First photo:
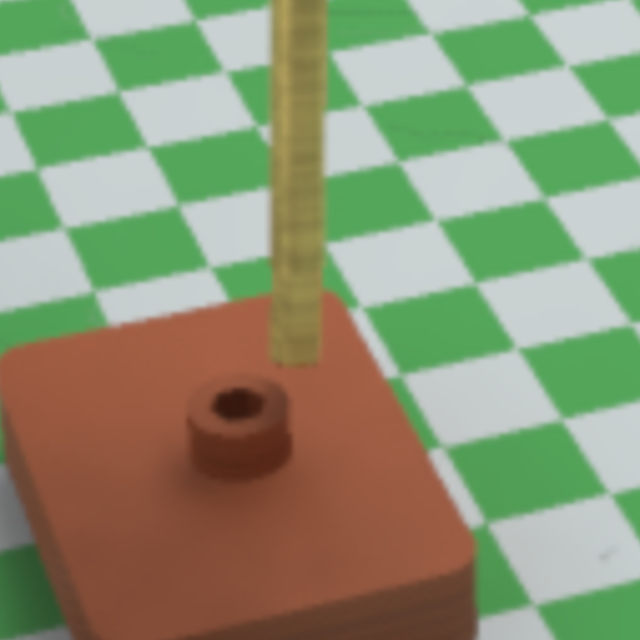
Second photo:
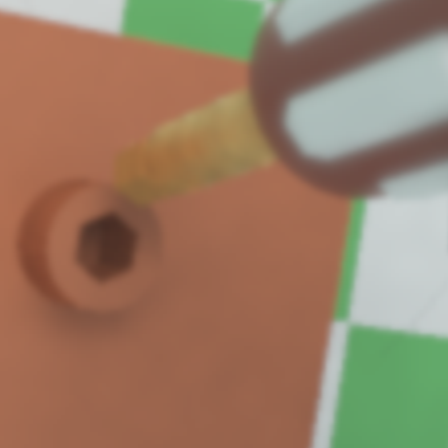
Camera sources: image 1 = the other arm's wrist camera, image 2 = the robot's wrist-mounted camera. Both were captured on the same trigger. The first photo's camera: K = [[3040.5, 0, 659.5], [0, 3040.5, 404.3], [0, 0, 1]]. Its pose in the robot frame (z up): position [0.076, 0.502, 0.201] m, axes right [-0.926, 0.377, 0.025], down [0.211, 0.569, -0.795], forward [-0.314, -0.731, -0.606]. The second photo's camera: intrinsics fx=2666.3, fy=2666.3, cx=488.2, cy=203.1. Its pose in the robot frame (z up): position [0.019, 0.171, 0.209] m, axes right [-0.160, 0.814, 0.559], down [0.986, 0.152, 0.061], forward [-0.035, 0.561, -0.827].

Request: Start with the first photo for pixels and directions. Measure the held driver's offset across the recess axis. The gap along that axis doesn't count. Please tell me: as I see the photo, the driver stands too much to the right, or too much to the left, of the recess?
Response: Too much to the right

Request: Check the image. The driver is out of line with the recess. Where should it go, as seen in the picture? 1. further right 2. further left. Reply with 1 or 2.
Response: 2

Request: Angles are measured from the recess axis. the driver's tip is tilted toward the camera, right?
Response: yes

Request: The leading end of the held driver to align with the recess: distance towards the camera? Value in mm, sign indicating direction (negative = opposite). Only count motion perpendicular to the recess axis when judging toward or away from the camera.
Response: 1

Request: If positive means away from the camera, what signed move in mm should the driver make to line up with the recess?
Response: -1 mm

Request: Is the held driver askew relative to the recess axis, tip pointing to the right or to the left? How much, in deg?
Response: Left, 3.8°

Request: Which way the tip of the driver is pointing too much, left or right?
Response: It points too much to the left.
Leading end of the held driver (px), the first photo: [295, 360]
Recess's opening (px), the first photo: [237, 404]
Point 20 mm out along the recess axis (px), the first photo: [225, 237]
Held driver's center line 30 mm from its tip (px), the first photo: [298, 68]
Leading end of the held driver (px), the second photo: [142, 173]
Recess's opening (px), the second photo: [106, 247]
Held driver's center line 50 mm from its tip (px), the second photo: [355, 85]
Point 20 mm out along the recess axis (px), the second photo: [226, 267]
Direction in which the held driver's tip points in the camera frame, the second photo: [-0.38, 0.10, 0.92]
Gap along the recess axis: 4 mm
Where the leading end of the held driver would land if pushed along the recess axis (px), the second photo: [120, 171]
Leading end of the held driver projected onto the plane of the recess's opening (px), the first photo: [297, 391]

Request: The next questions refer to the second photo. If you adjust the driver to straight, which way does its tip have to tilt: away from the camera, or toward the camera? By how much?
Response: Toward the camera, 12.8 degrees
